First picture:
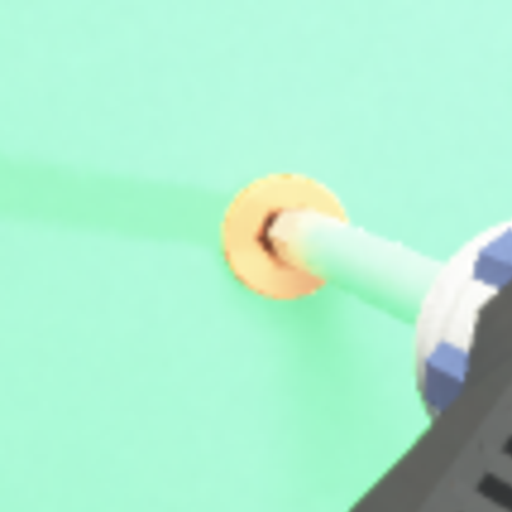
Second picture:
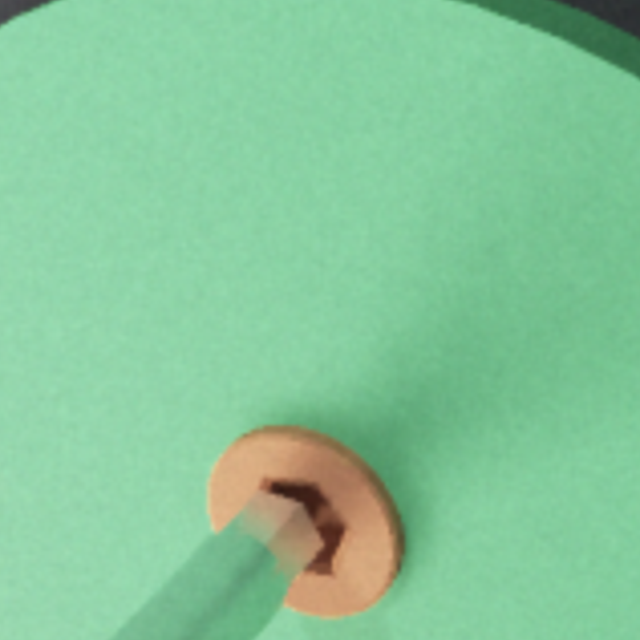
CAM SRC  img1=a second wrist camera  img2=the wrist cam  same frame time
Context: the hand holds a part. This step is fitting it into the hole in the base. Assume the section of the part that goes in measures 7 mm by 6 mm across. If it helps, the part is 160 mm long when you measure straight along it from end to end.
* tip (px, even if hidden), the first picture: (295, 233)
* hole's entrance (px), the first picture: (288, 239)
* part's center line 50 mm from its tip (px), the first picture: (418, 290)
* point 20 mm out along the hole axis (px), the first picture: (329, 267)
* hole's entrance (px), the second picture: (299, 525)
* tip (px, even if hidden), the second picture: (281, 529)
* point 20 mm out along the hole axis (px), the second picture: (229, 619)
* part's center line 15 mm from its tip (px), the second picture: (220, 597)
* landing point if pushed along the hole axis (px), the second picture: (286, 523)
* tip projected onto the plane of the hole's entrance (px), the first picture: (292, 231)

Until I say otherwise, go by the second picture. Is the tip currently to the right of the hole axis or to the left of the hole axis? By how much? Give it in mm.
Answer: left, 1 mm

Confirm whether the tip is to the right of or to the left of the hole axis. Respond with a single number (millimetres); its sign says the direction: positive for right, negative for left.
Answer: -1

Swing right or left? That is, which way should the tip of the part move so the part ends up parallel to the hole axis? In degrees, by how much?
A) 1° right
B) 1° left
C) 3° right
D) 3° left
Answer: D

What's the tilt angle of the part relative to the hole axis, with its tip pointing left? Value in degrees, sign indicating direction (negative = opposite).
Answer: -3

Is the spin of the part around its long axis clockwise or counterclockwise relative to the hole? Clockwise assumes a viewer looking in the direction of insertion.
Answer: clockwise

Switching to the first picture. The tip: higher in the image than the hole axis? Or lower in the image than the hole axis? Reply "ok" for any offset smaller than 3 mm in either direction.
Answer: ok

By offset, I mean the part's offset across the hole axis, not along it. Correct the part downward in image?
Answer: Yes
